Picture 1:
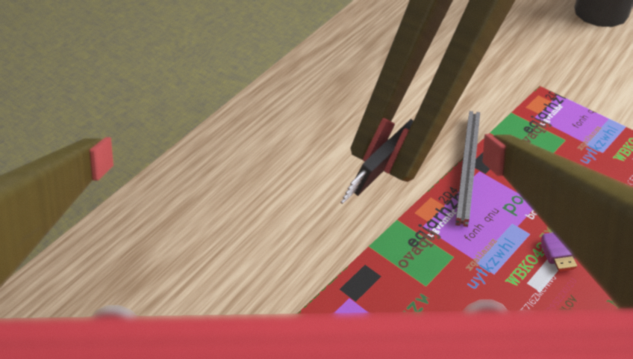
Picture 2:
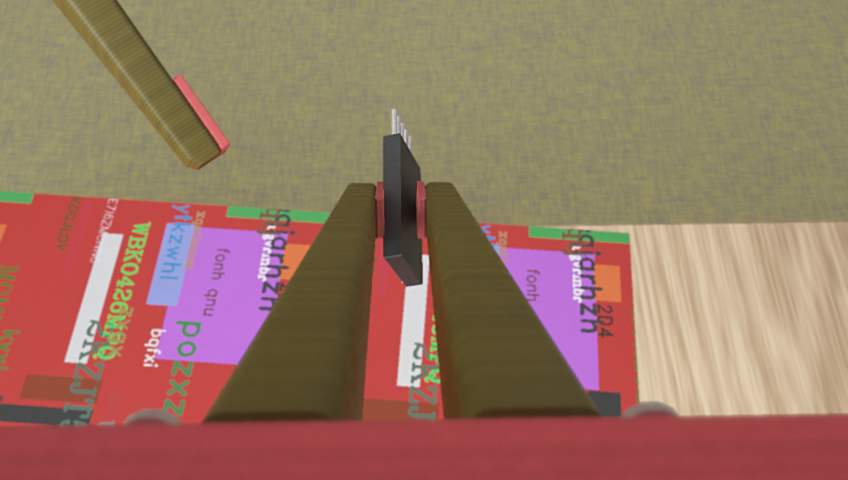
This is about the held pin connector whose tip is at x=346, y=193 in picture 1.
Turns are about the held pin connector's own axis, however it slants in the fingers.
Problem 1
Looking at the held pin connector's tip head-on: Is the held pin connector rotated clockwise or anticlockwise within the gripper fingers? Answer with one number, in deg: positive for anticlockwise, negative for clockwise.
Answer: -18
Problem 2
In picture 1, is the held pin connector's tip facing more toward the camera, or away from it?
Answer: toward
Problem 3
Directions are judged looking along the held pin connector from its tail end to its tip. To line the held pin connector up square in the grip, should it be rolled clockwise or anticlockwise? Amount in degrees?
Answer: 18° clockwise
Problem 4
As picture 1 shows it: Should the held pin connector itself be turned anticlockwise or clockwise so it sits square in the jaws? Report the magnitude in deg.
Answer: 18° anticlockwise
